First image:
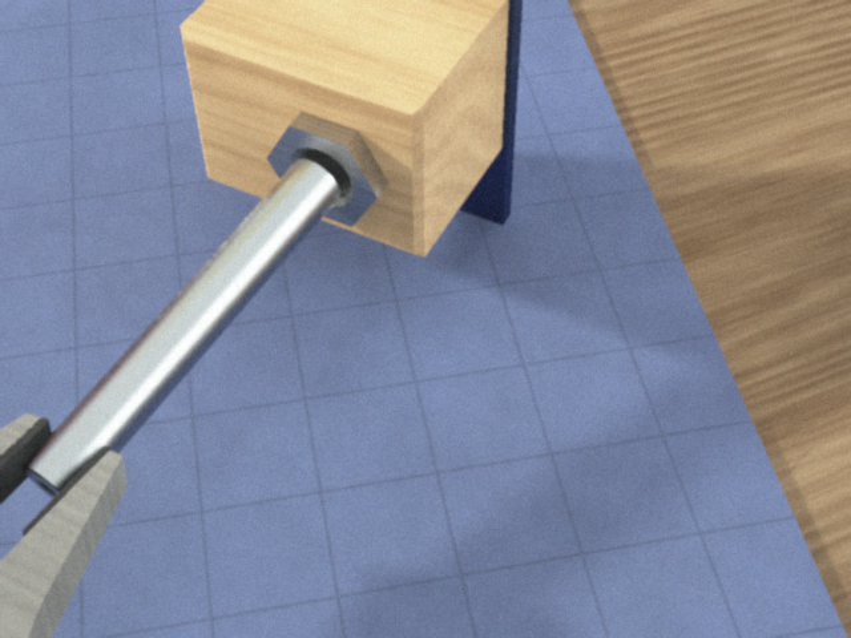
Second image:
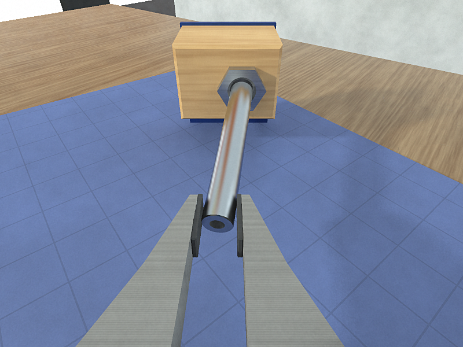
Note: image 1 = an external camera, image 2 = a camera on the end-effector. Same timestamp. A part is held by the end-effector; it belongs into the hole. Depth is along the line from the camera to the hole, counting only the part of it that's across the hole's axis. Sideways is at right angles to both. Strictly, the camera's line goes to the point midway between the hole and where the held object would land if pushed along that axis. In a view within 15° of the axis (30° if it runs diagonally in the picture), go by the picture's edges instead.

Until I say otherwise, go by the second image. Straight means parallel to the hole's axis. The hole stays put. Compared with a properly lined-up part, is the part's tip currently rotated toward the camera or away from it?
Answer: The tip is rotated 8° toward the camera.
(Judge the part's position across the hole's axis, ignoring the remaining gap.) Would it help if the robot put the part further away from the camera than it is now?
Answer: Yes
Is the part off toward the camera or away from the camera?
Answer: toward the camera
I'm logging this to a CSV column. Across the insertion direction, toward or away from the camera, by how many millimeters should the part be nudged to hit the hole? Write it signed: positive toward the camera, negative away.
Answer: -0.6
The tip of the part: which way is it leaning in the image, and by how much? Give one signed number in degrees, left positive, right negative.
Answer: -8°
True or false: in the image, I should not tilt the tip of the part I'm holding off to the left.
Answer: False
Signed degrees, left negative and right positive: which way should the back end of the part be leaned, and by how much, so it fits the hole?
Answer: +8°
